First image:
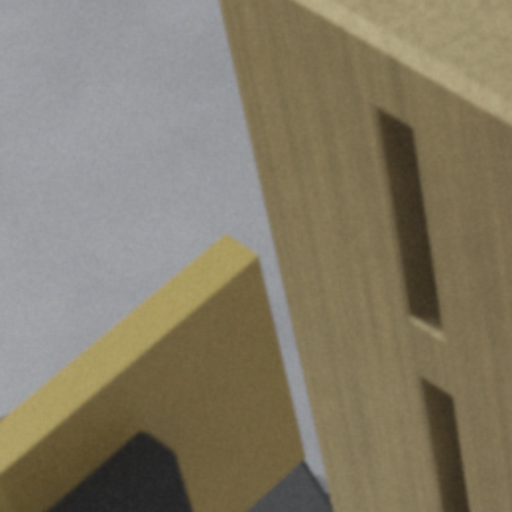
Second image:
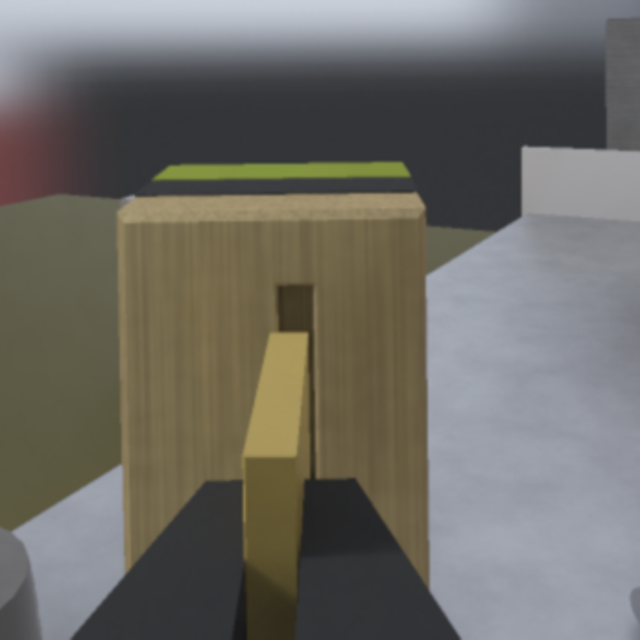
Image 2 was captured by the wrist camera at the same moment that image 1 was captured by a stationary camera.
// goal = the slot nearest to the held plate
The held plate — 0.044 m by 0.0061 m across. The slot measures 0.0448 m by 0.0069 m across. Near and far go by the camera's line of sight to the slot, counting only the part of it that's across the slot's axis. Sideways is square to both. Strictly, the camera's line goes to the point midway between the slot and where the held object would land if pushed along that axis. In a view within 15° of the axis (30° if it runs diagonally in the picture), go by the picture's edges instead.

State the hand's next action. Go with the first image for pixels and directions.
It's lined up and straight, so slide it straight in.
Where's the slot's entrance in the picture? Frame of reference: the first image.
[408, 228]
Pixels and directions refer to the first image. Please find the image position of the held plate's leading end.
[268, 349]
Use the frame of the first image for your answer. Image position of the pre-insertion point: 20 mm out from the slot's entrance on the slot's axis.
[311, 314]
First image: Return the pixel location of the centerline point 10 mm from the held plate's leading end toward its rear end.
[215, 395]
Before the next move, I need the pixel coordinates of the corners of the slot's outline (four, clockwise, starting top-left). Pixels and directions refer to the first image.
[372, 106], [410, 129], [441, 338], [407, 316]
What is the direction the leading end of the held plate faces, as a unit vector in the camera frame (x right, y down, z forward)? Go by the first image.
[0.65, -0.60, 0.46]
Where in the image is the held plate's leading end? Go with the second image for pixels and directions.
[291, 467]
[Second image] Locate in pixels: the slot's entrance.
[297, 401]
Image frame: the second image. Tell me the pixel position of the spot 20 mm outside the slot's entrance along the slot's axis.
[293, 446]
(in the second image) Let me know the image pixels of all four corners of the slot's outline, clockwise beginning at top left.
[277, 286], [313, 285], [316, 515], [281, 515]
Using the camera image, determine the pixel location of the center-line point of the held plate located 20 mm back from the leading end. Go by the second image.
[284, 533]
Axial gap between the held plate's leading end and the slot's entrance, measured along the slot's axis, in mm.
28.3 mm
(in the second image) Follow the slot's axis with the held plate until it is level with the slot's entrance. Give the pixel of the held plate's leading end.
[297, 399]
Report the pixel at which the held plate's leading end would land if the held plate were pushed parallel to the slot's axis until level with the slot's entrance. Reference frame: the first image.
[408, 226]
